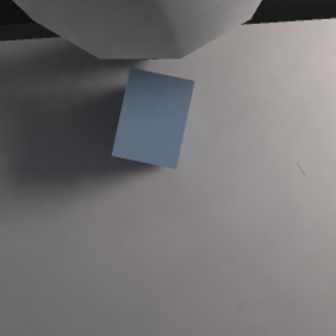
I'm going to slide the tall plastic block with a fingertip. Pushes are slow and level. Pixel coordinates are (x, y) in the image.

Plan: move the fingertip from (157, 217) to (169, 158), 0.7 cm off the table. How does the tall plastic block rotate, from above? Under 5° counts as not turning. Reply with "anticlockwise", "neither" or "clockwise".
anticlockwise
